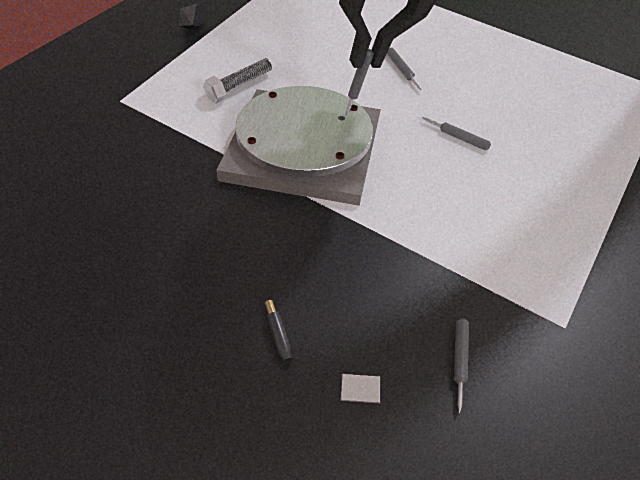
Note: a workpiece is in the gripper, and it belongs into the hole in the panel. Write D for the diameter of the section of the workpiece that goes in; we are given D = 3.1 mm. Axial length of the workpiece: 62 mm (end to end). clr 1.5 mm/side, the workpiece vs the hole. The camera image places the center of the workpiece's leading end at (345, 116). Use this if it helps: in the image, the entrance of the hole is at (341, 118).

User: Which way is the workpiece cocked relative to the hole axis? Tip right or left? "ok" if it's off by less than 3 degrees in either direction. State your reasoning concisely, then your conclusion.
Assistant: Tip at (345, 116)
50 mm back along its center line: (364, 63)
If it were straight, that would be at (351, 59)
The difference has a component of 13.4 px right
At about 1.37 px/mm, that's 13.4 / 1.37 = 9.8 mm
Its tail end leans asin(9.8 / 50) = 11° that way, so its tip points left
Answer: left
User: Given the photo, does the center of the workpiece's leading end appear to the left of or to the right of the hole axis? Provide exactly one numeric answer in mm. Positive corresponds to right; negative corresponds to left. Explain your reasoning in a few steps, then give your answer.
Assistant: Tip at (345, 116), hole at (341, 118)
Gap along the axis ≈ 2.5 mm
Pushed straight in, it lands at (345, 118)
Its miss has a component of 3.9 px right
Scale that way ≈ 1.26 px/mm
Offset = 3.9 / 1.26 = 3.1 mm
Answer: 3.1
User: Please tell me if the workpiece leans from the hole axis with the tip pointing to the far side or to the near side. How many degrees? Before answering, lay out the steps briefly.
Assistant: If it were straight, the workpiece would be seen about 54° from end-on
It's seen about 52° from end-on
Its tail end leans 54 - 52 = 2° to the near side, so its tip points to the far side
Answer: far side, 2 degrees
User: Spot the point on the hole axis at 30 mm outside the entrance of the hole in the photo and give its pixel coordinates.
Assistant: (344, 85)
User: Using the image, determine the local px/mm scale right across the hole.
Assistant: 1.3
